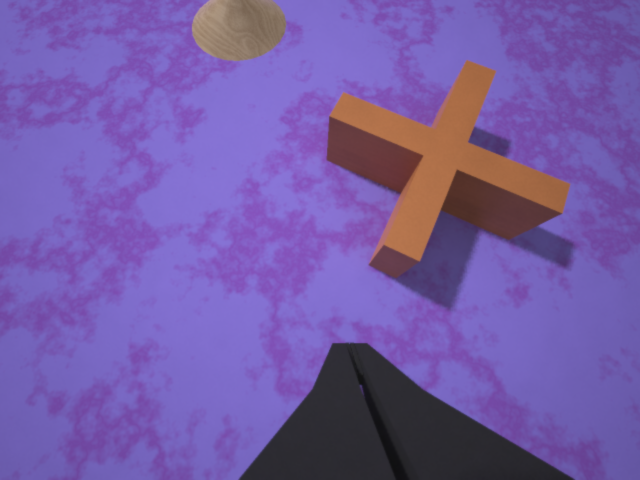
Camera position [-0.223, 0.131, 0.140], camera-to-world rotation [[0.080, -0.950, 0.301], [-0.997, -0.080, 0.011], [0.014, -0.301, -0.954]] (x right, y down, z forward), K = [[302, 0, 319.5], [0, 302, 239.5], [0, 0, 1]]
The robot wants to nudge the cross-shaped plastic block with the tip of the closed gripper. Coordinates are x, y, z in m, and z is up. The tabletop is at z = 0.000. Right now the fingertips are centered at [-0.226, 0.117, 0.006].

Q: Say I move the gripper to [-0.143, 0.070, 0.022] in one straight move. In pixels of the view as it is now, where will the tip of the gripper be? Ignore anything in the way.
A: [466, 160]

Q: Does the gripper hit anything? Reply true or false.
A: true

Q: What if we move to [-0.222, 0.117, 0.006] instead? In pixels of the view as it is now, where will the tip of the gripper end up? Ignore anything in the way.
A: [350, 336]

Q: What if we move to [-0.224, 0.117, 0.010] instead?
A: [350, 341]
